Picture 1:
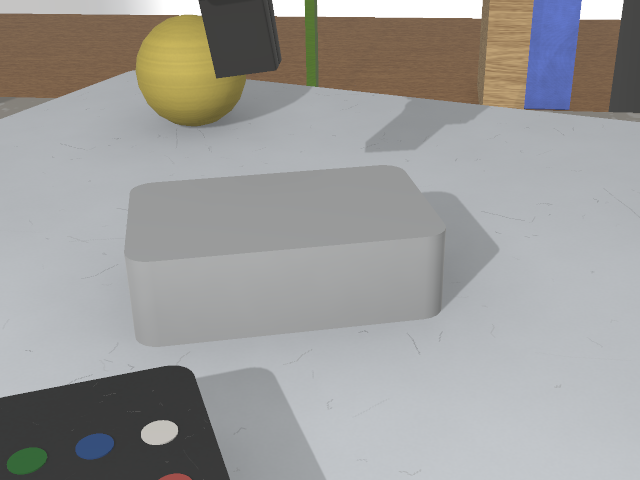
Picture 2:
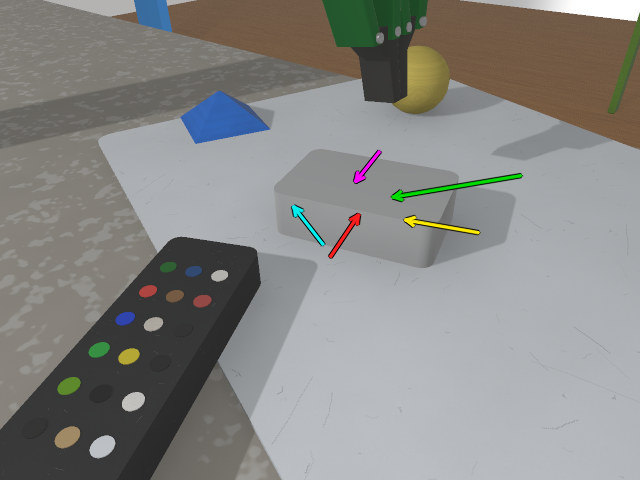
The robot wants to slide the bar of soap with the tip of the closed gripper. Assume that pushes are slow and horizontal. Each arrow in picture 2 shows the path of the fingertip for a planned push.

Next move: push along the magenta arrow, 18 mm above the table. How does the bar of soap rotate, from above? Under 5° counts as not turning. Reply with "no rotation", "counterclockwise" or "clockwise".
counterclockwise
